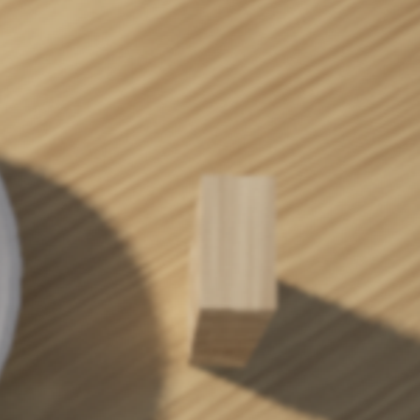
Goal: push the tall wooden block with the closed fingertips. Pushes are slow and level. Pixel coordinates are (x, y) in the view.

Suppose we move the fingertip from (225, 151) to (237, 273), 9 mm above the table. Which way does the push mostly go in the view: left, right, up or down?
down

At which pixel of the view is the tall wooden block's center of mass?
(225, 283)

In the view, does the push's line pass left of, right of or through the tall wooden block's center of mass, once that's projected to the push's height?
Right of it

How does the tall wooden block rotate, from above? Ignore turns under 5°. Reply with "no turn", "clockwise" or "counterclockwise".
clockwise
